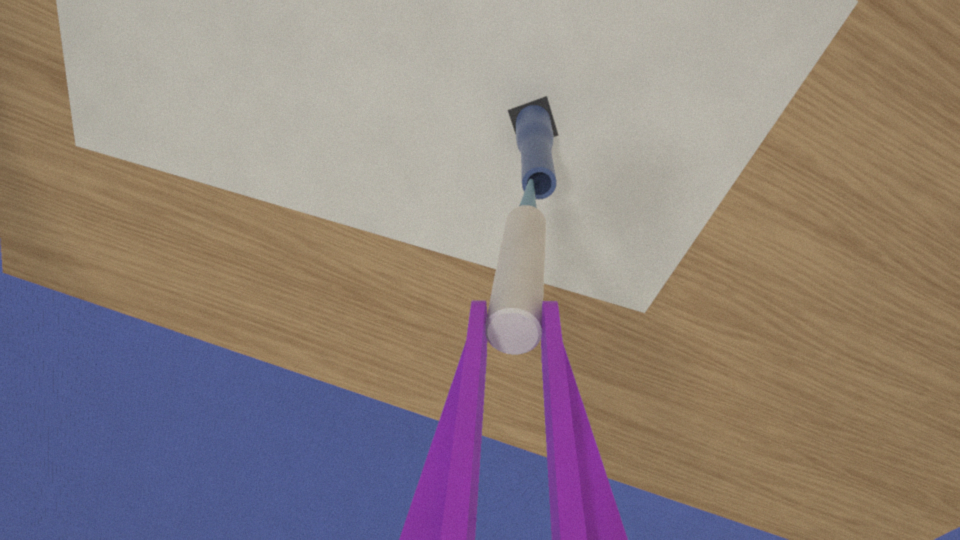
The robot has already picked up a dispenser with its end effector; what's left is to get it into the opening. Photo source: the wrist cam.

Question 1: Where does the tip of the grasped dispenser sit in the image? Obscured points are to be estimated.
[530, 181]

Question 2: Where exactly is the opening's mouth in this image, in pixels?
[539, 183]

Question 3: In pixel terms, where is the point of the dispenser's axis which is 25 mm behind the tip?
[528, 199]

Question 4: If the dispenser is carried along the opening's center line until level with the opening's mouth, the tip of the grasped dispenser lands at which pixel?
[530, 176]

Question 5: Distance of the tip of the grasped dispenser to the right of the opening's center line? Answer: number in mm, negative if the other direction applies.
-4.1

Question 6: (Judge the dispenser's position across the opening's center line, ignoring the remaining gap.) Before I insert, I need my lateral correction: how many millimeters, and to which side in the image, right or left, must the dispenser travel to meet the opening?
4.1 mm, right

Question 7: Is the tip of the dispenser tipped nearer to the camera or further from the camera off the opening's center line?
further

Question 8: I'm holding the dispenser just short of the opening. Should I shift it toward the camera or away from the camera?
I should shift it away from the camera.

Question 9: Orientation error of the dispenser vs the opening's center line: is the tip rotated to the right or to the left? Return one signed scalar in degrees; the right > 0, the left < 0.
4

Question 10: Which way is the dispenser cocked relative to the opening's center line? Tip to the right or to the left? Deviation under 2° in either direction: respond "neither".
right

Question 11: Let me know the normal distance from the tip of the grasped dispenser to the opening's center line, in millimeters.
6.2
